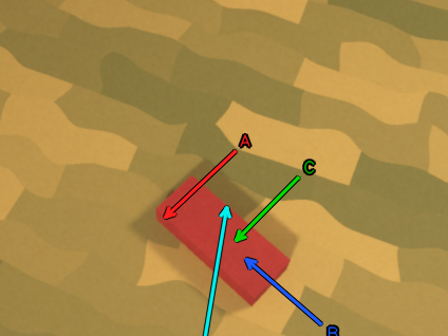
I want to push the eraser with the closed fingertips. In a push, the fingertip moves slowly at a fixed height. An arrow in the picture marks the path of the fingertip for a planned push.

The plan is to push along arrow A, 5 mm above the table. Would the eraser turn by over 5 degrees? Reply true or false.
true
